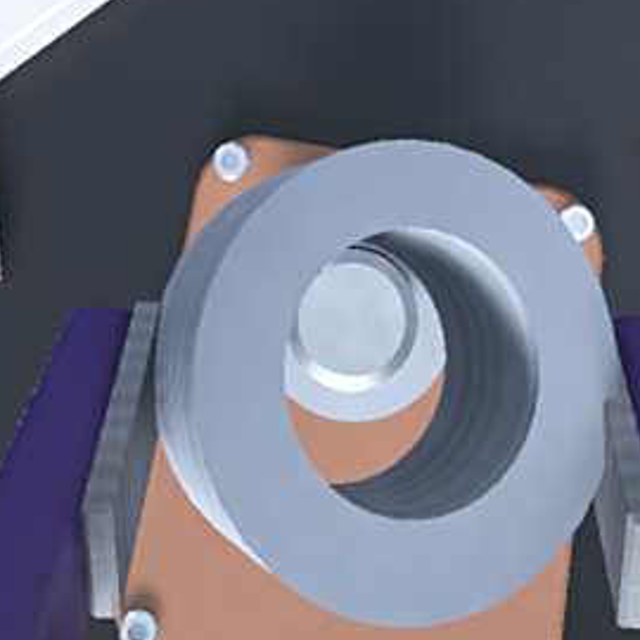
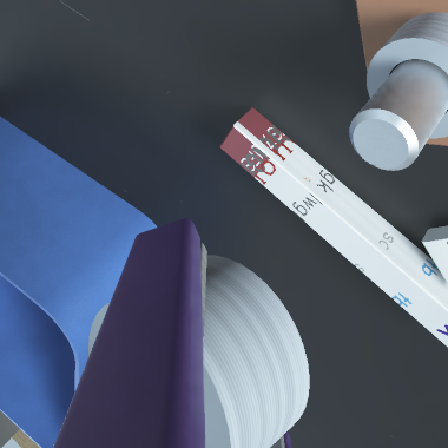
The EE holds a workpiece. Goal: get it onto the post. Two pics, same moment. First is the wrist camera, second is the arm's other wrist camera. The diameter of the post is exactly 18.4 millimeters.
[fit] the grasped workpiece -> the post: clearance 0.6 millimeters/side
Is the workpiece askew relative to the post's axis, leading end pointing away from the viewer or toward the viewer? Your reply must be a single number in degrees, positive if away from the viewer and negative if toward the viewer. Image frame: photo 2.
11
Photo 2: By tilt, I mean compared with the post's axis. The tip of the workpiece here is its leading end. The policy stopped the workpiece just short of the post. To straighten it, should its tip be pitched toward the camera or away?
Its tip should be pitched toward the camera.
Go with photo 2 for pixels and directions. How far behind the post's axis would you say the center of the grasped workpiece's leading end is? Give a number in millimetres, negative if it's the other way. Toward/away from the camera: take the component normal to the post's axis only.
0.1
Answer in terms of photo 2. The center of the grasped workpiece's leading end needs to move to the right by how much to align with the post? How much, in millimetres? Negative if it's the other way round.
0.0
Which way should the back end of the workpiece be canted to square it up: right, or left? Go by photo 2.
It should be canted right.
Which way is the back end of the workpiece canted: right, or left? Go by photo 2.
It's canted left.
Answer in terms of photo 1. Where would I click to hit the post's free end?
[351, 319]
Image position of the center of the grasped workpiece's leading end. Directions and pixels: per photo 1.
[338, 357]
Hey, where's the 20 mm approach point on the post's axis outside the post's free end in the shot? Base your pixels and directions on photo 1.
[349, 327]
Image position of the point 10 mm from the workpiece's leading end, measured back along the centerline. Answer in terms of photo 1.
[374, 362]
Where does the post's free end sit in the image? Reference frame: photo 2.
[380, 144]
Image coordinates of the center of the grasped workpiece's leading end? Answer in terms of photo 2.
[233, 342]
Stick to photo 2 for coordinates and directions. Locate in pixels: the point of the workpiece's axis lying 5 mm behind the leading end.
[215, 356]
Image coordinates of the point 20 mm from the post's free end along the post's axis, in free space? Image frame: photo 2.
[347, 188]
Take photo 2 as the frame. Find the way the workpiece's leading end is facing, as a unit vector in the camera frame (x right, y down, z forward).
[0.67, -0.17, 0.72]
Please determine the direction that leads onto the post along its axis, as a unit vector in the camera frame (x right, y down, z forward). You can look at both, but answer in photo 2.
[0.57, -0.46, 0.69]
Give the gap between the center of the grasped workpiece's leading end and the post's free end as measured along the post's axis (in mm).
69.2
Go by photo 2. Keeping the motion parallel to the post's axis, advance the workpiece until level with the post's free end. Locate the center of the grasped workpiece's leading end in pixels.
[380, 144]
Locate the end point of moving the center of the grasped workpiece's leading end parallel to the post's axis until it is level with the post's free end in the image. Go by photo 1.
[351, 319]
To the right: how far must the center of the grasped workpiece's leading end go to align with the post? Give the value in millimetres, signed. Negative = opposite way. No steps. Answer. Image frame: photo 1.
0.1
